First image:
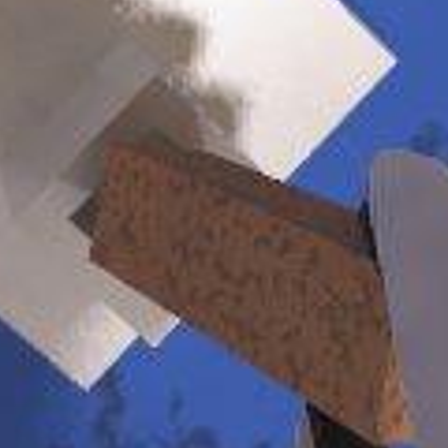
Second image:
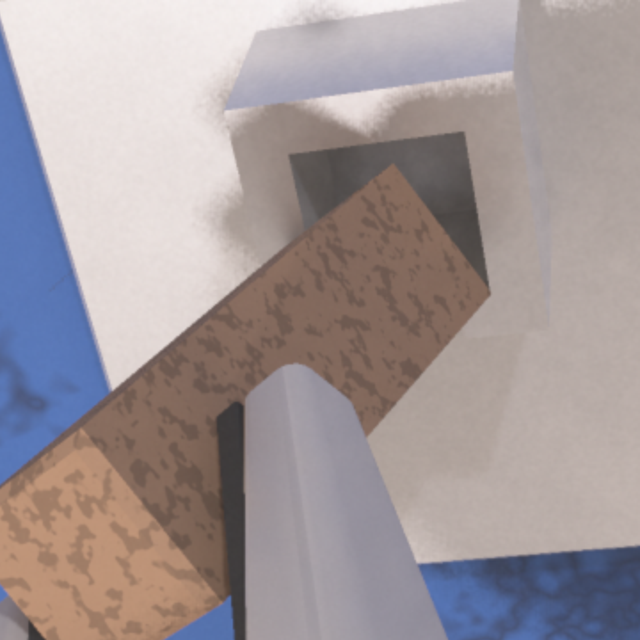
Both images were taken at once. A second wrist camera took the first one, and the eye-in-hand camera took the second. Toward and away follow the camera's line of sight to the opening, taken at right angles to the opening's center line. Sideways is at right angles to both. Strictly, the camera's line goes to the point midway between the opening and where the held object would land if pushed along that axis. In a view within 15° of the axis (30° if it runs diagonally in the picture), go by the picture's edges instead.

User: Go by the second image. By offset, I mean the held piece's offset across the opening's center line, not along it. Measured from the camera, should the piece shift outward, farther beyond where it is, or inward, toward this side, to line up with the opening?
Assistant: Inward
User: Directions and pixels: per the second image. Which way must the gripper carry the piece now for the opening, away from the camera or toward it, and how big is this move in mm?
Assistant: Toward the camera, 3 mm.
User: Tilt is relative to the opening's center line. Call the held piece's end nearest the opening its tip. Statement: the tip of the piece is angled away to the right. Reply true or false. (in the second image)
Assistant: true
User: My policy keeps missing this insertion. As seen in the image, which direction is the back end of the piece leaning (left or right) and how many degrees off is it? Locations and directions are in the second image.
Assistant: Left, 16.9 degrees
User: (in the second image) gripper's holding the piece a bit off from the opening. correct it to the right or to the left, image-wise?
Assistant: to the left
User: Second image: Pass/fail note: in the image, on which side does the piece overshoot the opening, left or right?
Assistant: Right
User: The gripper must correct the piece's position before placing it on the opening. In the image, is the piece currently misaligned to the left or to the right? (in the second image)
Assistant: To the right
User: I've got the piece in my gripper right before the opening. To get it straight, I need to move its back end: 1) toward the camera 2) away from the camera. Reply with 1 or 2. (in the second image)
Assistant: 2
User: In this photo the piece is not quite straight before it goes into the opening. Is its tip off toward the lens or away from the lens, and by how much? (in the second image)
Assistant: Away from the lens, 3.2°
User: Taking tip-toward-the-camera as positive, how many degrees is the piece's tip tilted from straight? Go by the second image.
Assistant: -3.2 degrees
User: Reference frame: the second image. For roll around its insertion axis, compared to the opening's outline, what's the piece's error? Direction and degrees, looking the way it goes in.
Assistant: Counterclockwise 32.3°
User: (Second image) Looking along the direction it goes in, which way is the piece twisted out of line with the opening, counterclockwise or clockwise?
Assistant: It's twisted 32.3° counterclockwise out of line.
